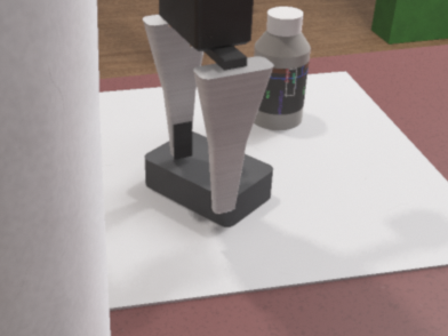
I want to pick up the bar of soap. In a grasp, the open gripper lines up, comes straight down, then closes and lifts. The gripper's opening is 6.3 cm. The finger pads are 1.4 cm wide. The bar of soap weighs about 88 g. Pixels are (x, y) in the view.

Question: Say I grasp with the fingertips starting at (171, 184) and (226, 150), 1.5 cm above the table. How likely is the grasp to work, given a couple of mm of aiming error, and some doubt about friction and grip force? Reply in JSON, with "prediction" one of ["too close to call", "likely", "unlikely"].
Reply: {"prediction": "too close to call"}
